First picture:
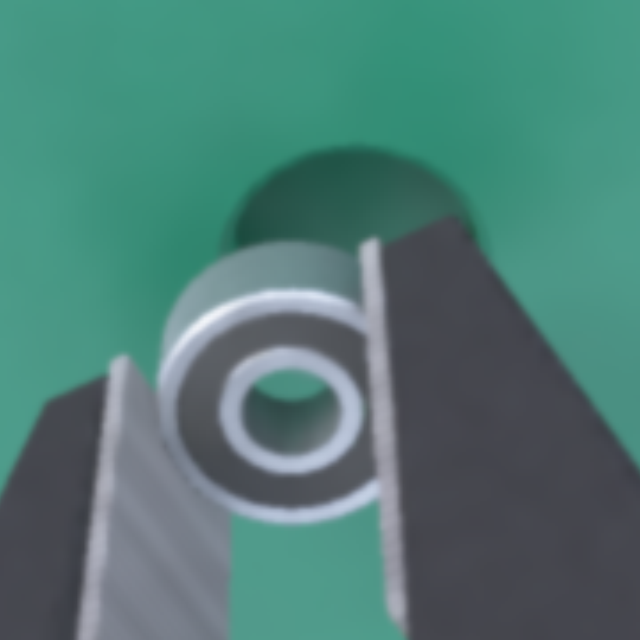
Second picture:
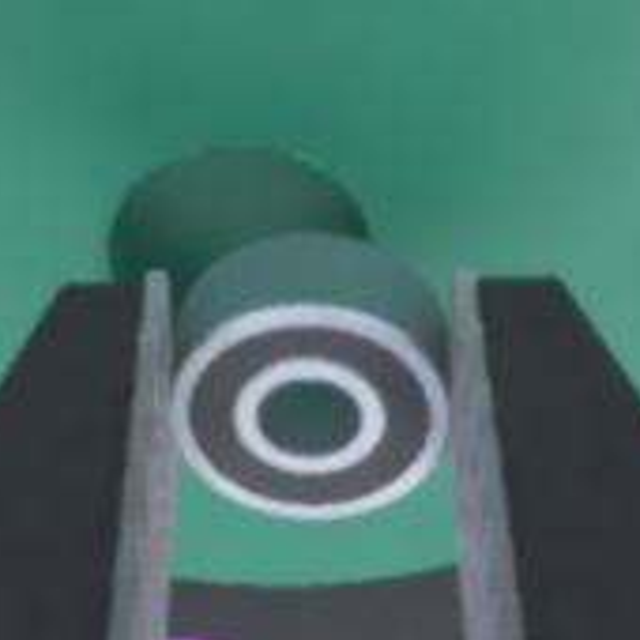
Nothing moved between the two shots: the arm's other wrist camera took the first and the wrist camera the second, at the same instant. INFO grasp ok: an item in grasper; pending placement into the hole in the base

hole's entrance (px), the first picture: (354, 269)
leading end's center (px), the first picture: (290, 357)
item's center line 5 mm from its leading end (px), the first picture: (291, 390)
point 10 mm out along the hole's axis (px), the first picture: (354, 332)
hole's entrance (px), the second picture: (239, 263)
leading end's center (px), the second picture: (312, 341)
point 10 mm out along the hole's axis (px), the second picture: (236, 346)
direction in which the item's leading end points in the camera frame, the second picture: [0.06, -0.60, 0.80]
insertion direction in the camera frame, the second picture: [0.02, -0.59, 0.81]
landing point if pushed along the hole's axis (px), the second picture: (312, 263)
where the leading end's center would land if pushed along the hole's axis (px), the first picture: (293, 297)

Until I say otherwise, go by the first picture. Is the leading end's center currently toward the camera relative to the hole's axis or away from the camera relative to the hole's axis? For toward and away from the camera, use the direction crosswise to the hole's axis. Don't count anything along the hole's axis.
away

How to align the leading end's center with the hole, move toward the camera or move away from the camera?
toward

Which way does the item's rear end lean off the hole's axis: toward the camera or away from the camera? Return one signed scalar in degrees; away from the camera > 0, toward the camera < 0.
-2
